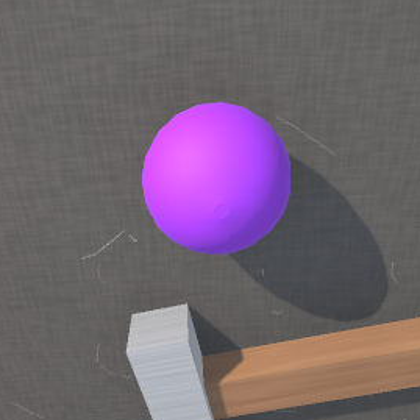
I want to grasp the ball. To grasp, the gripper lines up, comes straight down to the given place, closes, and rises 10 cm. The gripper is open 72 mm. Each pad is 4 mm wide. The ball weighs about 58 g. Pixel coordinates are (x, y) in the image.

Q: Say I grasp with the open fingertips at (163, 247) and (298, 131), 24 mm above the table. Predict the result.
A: It's held firmly, and lifts cleanly.
